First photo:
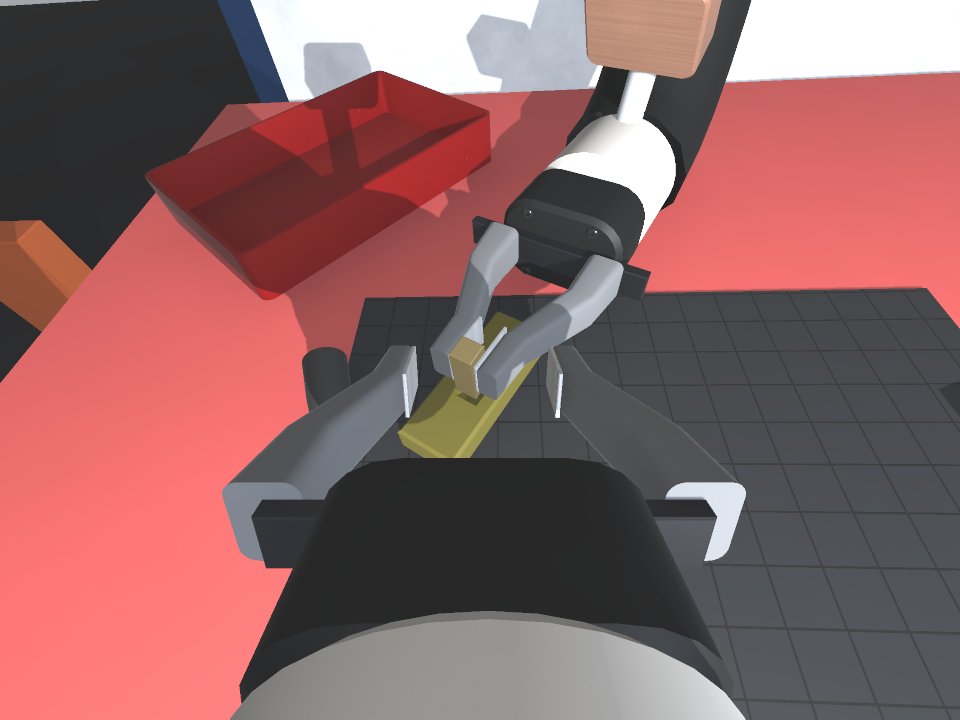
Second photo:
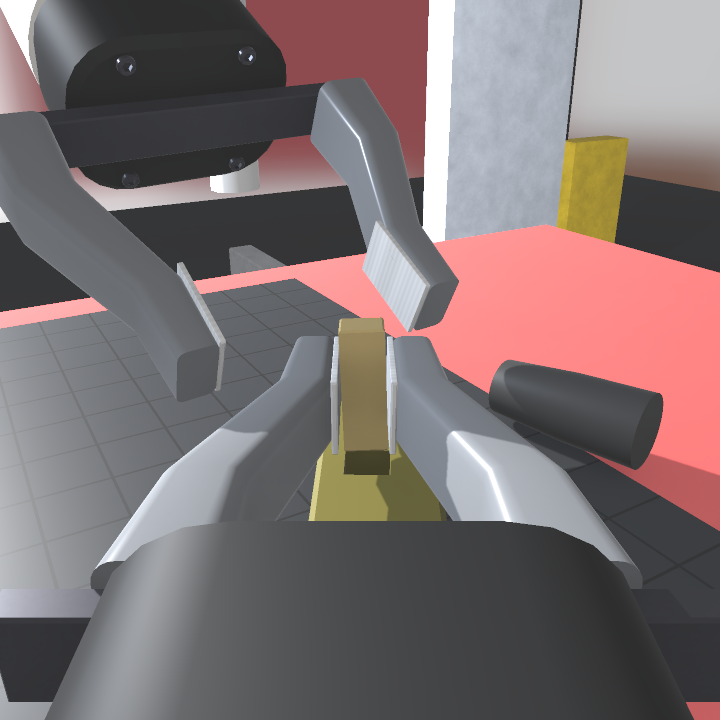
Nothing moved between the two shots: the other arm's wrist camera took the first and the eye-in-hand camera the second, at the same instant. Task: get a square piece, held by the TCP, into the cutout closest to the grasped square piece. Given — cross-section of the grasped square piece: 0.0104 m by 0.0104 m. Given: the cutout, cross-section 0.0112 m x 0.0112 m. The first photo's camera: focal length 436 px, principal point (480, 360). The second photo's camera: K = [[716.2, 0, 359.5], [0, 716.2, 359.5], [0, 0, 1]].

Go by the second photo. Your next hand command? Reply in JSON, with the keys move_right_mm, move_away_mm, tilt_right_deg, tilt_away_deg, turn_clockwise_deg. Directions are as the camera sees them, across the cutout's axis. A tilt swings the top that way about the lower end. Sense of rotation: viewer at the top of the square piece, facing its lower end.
{"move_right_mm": 0.3, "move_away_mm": -0.2, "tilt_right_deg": 2, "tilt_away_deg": -4, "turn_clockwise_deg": 1}
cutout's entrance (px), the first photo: (472, 391)
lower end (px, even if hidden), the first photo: (472, 385)
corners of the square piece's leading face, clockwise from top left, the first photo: (469, 373), (486, 382), (475, 398), (458, 389)
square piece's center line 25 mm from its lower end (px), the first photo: (467, 356)
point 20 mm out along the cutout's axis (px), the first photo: (469, 366)
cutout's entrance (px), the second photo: (367, 462)
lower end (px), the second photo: (366, 442)
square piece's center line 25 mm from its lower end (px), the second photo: (362, 343)
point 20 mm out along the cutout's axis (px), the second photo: (367, 388)
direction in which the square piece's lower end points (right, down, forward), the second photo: [0.04, 0.94, 0.34]
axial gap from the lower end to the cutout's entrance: 5.6 mm
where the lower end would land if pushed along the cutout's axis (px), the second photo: (366, 461)
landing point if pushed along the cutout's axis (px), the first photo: (473, 392)
